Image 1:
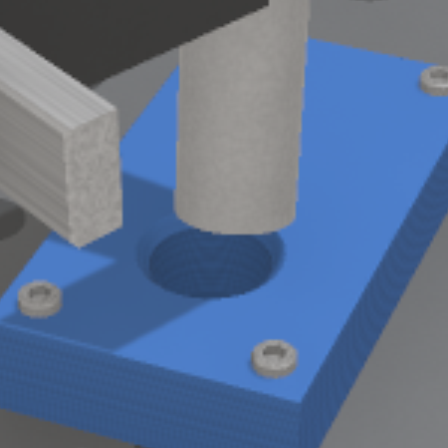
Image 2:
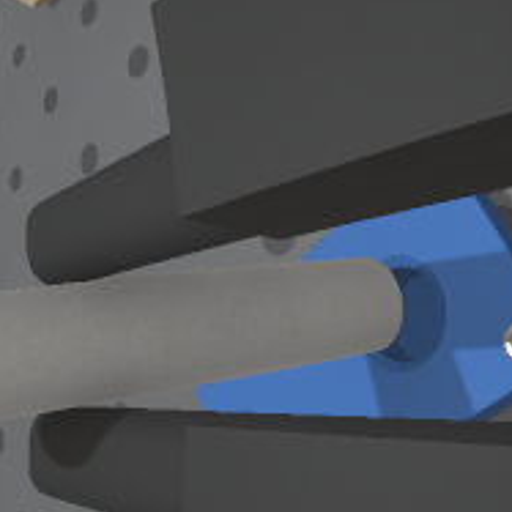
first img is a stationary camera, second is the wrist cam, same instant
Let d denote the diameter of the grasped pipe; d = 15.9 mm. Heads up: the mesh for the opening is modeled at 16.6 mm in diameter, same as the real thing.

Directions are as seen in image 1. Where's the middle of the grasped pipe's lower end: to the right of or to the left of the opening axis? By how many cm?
right, 0.3 cm
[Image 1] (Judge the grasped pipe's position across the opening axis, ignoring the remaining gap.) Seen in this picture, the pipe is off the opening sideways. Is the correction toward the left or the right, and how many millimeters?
Toward the left, 3 mm
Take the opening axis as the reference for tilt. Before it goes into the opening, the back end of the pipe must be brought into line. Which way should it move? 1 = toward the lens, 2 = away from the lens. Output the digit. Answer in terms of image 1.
1
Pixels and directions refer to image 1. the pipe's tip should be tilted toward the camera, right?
no
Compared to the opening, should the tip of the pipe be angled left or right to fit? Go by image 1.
Right.
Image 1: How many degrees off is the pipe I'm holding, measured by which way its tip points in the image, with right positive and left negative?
-3°
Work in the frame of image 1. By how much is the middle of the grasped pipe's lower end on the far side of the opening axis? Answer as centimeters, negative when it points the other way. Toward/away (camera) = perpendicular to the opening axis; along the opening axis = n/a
0.1
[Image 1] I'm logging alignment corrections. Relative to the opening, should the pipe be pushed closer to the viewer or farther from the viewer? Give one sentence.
It should be pushed closer to the viewer.
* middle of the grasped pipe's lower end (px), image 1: (235, 211)
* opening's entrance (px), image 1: (210, 252)
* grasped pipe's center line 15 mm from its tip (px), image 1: (240, 98)
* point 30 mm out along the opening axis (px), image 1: (209, 48)
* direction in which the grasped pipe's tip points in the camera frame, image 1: [-0.05, 0.82, 0.56]
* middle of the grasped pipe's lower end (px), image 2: (368, 304)
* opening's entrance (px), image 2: (398, 313)
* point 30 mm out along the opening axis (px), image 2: (303, 296)
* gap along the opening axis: 0.6 cm
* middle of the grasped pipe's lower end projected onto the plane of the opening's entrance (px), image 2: (383, 307)
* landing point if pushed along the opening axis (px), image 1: (235, 246)
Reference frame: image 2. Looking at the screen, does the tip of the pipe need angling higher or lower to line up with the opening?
Lower
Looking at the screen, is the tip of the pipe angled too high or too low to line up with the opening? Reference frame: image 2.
Too high
